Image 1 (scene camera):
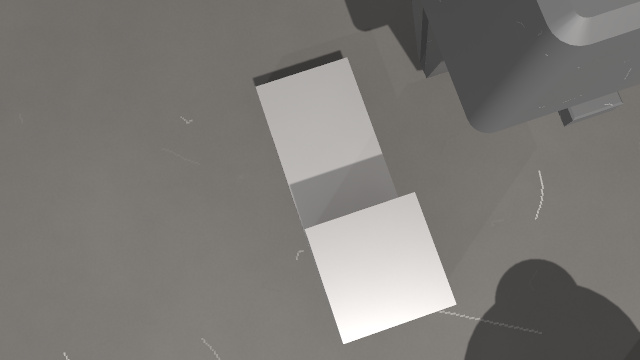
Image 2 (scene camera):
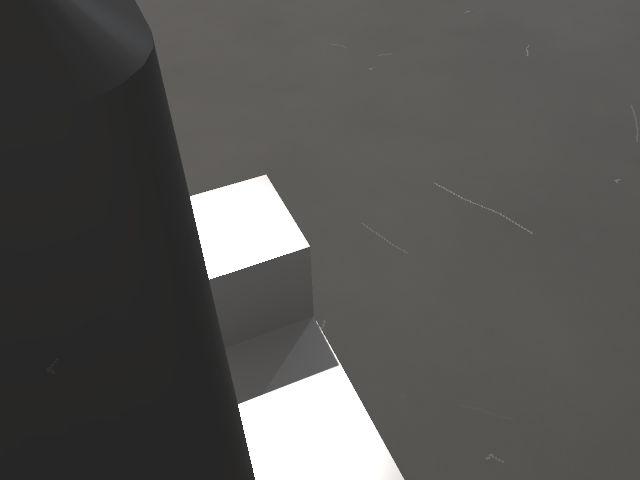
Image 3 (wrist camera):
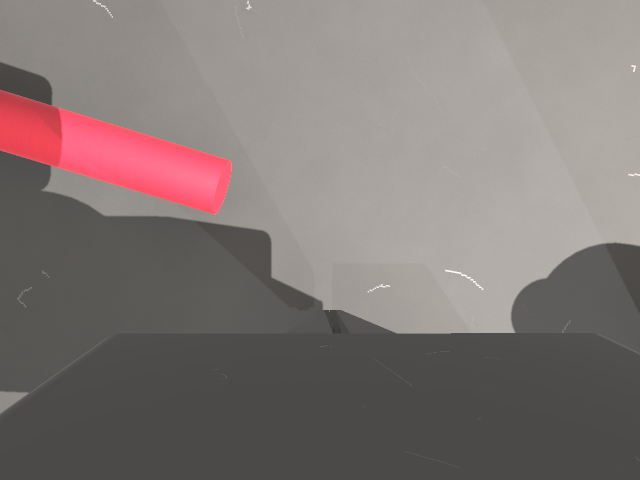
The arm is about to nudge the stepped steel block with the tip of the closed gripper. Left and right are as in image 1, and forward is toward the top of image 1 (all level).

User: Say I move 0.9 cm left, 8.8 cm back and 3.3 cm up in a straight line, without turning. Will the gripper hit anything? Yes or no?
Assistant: Yes
